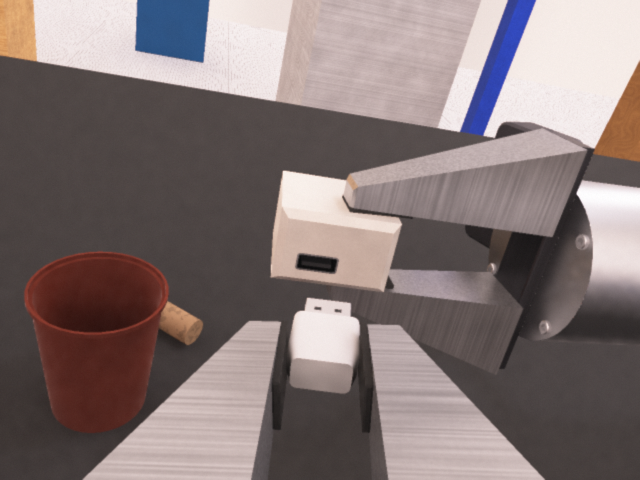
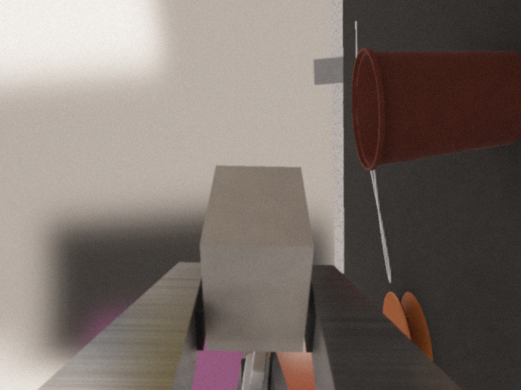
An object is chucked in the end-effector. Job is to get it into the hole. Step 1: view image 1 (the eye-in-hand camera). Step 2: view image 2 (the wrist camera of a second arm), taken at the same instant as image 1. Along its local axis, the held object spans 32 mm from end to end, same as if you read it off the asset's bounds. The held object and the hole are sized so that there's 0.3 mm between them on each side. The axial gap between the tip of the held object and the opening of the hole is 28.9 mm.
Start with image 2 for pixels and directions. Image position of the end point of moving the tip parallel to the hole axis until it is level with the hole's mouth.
(262, 295)
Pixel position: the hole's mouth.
(268, 292)
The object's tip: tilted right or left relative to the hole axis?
right
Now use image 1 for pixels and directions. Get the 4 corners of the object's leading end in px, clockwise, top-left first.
(307, 297), (350, 302), (348, 317), (305, 312)
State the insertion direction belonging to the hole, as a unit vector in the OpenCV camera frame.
[-0.05, -0.43, 0.90]
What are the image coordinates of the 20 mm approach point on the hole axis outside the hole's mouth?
(320, 296)
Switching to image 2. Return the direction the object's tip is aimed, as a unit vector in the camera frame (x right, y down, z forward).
[0.10, -0.77, -0.63]
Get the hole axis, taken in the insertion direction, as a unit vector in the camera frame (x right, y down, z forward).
[0.02, -0.85, -0.52]
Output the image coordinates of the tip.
(260, 355)
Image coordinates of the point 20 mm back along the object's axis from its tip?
(254, 383)
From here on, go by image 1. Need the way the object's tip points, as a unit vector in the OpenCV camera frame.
[0.06, -0.33, 0.94]
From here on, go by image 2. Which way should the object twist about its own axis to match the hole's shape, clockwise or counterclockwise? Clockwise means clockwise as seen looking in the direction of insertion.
clockwise
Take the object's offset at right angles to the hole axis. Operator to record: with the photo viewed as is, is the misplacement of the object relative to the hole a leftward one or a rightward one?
Leftward
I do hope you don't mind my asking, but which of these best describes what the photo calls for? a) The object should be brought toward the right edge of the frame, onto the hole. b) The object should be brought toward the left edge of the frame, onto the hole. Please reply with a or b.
a
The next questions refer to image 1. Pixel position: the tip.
(328, 307)
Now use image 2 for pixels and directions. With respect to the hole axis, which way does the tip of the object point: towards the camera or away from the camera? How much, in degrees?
towards, 8°
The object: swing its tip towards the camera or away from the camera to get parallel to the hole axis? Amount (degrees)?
away, 8°
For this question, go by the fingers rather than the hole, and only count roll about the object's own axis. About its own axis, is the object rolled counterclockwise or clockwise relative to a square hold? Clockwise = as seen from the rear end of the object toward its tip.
clockwise
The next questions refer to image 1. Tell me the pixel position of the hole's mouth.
(317, 263)
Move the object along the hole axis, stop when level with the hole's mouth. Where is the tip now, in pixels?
(321, 258)
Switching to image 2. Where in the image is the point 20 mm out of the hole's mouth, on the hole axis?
(266, 335)
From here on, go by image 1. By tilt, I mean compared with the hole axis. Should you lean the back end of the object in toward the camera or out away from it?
away
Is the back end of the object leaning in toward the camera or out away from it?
toward
